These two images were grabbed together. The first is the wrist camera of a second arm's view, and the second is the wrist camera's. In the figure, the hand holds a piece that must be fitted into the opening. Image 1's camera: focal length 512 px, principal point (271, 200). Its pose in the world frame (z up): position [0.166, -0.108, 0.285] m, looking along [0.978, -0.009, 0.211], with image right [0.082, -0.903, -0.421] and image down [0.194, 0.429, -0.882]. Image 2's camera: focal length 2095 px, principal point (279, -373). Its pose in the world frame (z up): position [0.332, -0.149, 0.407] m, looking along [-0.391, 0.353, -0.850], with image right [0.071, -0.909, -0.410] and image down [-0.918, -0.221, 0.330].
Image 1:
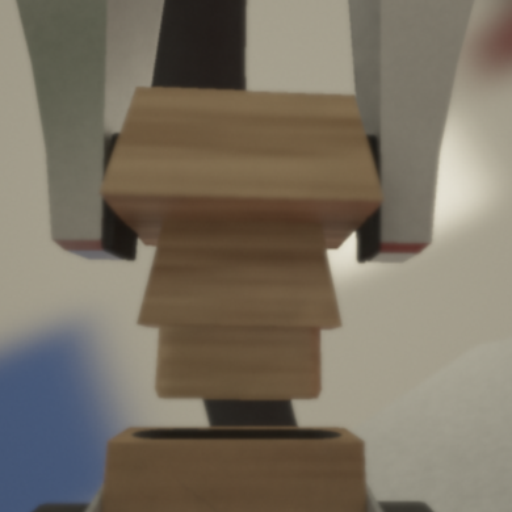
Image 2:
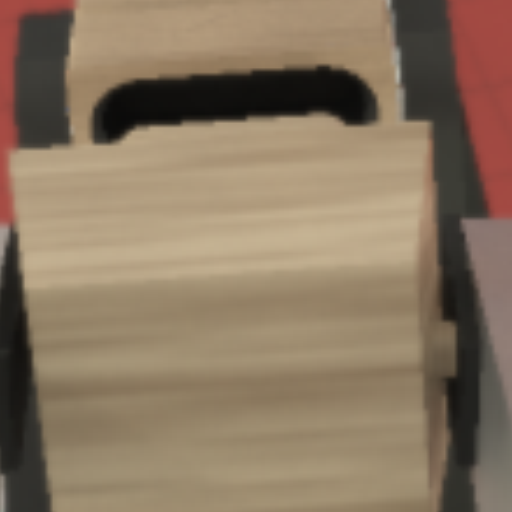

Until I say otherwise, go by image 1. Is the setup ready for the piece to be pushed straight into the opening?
Yes. It's lined up and straight, so push it straight in.
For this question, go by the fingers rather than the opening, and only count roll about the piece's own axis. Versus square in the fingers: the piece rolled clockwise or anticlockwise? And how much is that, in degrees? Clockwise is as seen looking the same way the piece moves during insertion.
4 degrees anticlockwise
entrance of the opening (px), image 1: (237, 433)
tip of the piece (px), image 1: (238, 397)
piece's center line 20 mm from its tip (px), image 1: (242, 230)
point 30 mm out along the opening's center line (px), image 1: (244, 184)
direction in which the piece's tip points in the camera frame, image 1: [-0.01, 0.96, -0.29]
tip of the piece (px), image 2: (234, 145)
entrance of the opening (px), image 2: (234, 121)
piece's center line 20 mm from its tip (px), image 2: (233, 296)
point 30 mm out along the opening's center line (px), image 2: (234, 351)
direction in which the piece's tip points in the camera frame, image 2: [-0.02, -0.30, 0.95]
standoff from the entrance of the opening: 4 mm
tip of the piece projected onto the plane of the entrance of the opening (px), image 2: (234, 120)
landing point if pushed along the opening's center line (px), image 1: (237, 433)
